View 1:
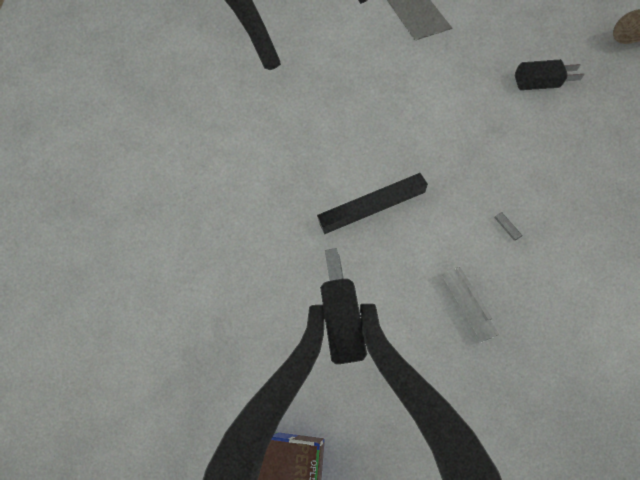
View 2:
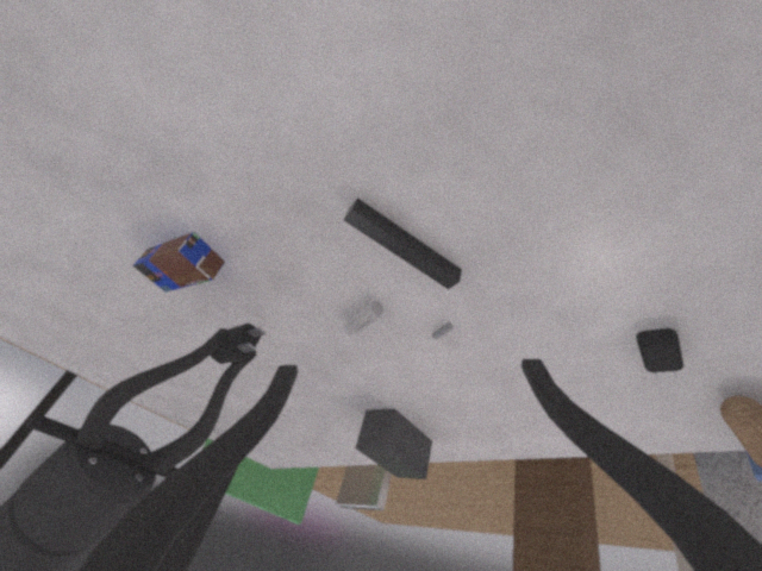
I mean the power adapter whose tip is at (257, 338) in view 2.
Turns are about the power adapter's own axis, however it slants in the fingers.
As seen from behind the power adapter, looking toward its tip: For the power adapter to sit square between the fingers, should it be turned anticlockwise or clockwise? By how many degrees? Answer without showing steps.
clockwise, 5°
